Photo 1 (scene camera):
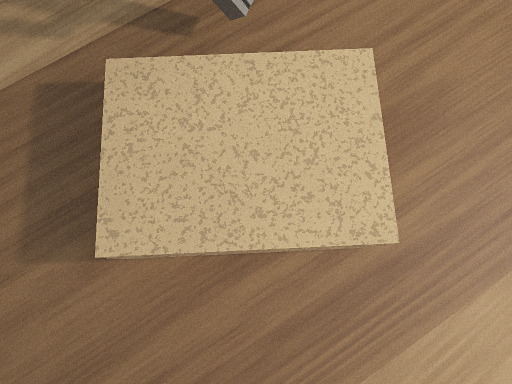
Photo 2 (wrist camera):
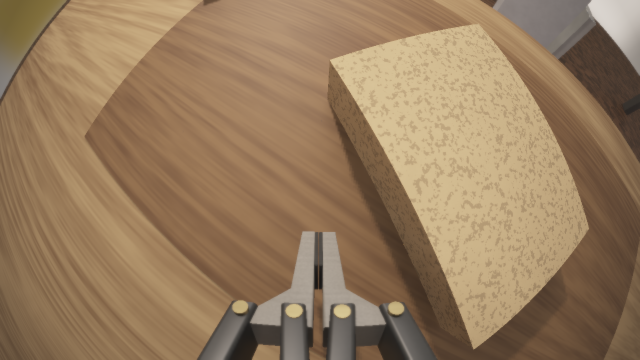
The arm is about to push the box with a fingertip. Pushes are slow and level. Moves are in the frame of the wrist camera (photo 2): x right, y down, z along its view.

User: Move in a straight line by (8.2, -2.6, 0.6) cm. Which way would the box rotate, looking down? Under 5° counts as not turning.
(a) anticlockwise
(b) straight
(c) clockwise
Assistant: a
